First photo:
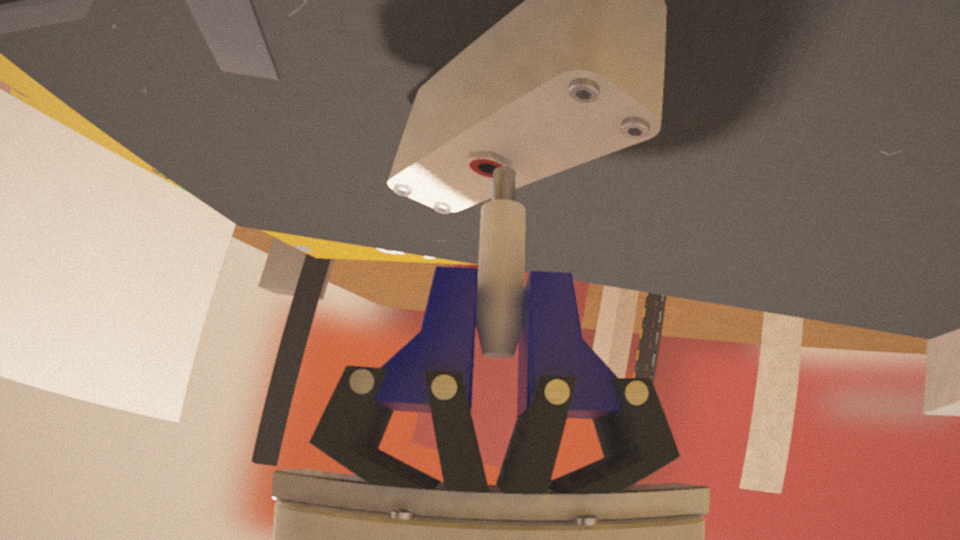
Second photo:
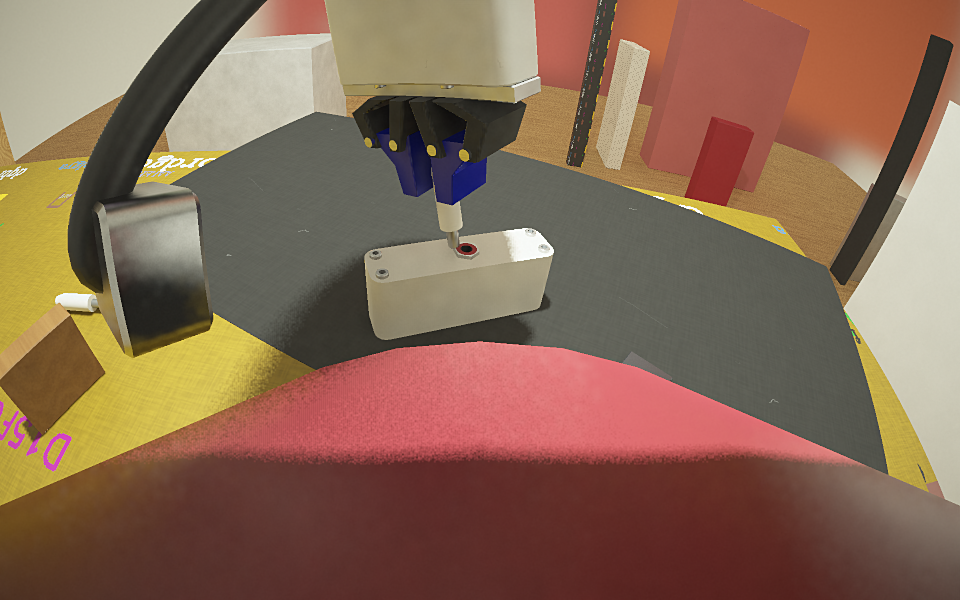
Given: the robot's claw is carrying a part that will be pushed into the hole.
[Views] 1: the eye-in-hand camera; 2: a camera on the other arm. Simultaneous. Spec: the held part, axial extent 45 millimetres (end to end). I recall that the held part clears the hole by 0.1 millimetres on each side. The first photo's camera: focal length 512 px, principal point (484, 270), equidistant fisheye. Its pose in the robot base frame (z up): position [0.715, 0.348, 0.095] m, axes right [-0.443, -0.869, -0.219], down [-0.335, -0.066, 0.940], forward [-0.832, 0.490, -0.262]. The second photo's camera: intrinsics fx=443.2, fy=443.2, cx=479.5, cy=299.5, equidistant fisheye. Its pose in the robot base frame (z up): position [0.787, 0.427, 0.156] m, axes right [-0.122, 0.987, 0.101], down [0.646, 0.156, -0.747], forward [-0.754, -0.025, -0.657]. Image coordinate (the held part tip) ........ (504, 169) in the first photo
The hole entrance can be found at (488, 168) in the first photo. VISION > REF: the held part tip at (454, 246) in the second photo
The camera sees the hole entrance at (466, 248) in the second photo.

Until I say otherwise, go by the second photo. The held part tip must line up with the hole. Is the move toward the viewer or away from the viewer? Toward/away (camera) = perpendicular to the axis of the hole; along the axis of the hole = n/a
Away
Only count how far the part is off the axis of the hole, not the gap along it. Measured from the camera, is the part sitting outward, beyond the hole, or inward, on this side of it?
Inward
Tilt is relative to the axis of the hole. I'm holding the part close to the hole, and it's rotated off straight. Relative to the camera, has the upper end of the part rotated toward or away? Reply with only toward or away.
away
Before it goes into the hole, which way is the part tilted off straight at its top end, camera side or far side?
Far side
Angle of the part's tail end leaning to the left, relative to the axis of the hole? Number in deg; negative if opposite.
11
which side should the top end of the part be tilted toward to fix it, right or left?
right
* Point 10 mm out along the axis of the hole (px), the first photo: (479, 203)
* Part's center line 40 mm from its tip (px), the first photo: (499, 330)
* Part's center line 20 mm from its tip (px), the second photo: (448, 208)
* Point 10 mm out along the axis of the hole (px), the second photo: (468, 231)
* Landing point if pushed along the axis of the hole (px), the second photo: (453, 249)
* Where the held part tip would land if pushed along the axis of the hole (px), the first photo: (505, 164)
